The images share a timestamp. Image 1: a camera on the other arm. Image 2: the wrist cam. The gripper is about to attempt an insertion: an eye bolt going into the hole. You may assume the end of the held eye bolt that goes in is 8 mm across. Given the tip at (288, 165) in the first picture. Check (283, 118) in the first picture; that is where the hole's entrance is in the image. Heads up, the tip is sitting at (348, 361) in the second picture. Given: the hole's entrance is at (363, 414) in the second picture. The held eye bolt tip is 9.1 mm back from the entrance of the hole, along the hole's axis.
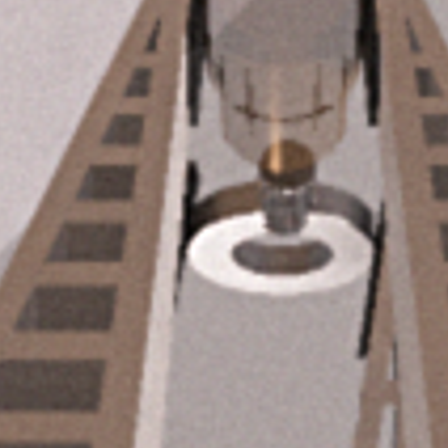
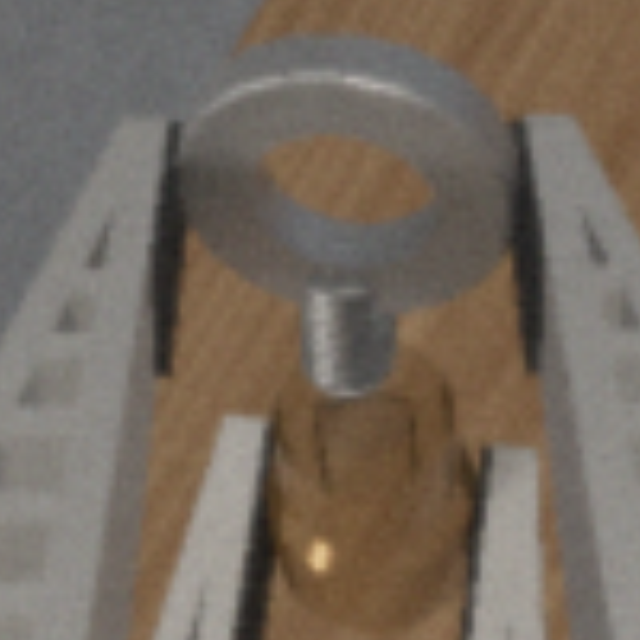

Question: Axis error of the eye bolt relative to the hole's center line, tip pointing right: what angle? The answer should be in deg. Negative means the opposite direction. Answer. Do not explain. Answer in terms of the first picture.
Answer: 2
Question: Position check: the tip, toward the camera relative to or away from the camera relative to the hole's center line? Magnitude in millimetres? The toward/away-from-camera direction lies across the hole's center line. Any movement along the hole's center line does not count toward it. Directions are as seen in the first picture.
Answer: Toward, 1 mm
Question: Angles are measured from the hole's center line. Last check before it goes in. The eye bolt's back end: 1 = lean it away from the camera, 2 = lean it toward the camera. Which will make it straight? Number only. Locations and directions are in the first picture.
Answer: 2
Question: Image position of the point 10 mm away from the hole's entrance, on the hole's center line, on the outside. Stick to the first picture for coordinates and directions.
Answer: (283, 165)
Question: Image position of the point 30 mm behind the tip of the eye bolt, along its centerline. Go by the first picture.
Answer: (279, 264)
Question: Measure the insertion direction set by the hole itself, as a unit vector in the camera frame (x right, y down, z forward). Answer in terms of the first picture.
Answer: [0.00, -0.73, -0.69]
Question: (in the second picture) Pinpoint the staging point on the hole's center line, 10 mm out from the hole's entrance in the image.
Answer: (356, 350)
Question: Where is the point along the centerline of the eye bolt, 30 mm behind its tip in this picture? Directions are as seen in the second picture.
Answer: (347, 103)
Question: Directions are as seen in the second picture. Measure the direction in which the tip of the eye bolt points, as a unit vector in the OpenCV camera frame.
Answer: [-0.01, 0.75, 0.67]
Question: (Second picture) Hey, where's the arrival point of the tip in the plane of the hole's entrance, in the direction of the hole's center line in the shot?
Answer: (355, 419)
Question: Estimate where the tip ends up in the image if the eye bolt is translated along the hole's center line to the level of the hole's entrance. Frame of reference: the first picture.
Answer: (288, 122)
